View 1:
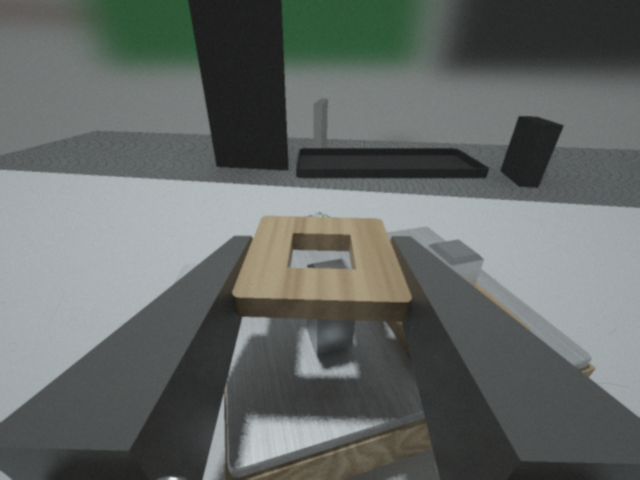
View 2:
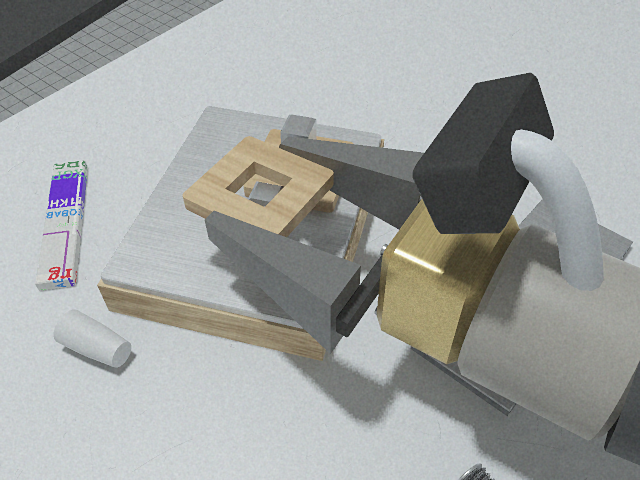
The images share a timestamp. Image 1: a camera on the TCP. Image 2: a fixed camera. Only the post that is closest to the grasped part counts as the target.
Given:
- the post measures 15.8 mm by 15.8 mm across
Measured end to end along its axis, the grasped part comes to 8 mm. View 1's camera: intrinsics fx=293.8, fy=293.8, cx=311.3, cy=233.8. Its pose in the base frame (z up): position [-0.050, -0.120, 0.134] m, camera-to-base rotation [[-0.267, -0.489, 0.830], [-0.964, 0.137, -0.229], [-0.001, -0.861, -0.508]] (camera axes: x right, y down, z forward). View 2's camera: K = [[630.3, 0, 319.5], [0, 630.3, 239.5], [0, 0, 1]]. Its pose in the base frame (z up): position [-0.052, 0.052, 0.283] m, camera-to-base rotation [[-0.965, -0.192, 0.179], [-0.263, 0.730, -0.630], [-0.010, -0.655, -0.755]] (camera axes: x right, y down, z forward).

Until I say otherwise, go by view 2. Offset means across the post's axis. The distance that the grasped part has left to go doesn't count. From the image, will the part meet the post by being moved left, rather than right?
No
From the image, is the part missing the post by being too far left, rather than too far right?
Yes
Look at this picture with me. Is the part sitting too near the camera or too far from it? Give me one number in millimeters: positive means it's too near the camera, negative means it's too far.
+3 mm
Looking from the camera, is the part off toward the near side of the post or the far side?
Near side
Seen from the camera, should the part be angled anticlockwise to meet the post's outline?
Yes
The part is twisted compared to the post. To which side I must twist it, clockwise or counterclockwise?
Counterclockwise
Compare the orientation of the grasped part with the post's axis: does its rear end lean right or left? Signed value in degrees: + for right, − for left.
0
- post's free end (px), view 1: (331, 269)
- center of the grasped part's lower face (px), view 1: (320, 267)
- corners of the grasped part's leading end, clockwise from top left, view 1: (263, 231), (379, 234), (408, 322), (233, 317)
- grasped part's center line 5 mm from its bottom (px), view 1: (321, 256)
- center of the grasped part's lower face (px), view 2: (260, 195)
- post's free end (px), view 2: (266, 191)
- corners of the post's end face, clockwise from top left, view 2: (258, 181), (281, 185), (273, 202), (250, 198)
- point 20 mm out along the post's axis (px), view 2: (262, 161)
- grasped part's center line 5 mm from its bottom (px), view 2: (259, 188)
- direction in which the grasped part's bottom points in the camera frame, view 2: [0.01, 0.67, 0.75]
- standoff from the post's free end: 1 mm
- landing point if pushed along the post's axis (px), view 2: (260, 196)
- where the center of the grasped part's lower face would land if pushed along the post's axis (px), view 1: (320, 268)
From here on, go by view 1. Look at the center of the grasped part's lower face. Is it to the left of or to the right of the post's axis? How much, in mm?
4 mm left
